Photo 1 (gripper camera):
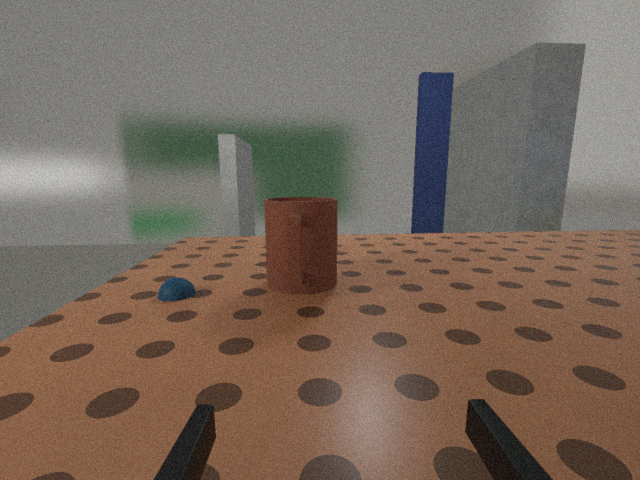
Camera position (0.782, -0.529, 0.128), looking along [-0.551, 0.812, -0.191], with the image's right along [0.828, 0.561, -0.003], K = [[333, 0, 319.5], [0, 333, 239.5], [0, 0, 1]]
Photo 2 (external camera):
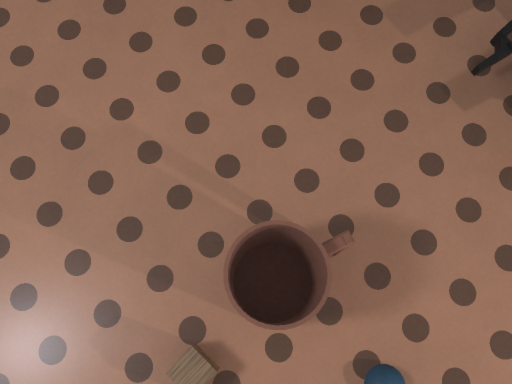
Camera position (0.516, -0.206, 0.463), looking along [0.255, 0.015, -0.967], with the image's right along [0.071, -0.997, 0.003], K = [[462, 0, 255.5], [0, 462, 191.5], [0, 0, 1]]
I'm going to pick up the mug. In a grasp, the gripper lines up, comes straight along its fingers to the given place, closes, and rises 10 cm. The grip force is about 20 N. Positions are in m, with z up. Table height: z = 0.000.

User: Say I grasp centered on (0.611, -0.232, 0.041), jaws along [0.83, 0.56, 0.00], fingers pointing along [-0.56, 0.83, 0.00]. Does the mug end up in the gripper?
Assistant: No.
